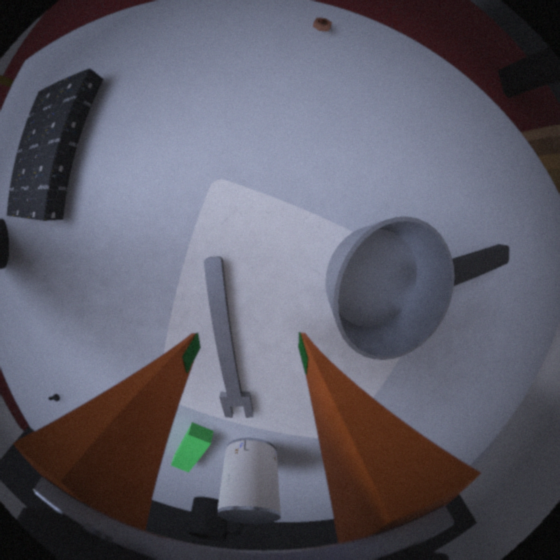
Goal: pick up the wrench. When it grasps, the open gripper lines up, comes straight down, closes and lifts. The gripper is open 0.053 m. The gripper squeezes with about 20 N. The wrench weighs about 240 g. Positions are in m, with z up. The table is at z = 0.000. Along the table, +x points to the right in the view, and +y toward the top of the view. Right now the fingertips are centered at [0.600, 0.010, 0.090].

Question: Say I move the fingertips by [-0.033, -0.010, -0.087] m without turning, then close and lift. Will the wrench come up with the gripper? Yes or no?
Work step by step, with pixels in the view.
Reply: Open fingertips: [193, 303] and [248, 303]
Their height above the table: 0.003 m
Way in: clear.
The fingers overlap it by 0.007 m from their tips.
Width at the pads: 0.015 m
Once gripped, the pads press on it head-on.
Weight: about 240 g
Center of mass: [227, 359], 0.059 m horizontally from the middle of where it's gripped
The pads can hold that.
Answer: Yes

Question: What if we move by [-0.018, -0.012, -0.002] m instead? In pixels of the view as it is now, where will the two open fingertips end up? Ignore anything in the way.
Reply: [175, 354] and [265, 357]

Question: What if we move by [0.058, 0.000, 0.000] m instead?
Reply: [307, 339] and [394, 332]

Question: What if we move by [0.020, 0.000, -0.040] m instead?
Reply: [243, 313] and [319, 311]

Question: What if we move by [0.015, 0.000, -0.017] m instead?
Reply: [231, 327] and [319, 325]

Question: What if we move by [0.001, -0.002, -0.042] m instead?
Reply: [217, 315] and [292, 314]

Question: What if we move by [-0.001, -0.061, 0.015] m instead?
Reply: [210, 431] and [295, 432]

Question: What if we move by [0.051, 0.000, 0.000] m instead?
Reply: [294, 340] and [384, 333]

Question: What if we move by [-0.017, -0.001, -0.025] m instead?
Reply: [186, 322] and [266, 323]
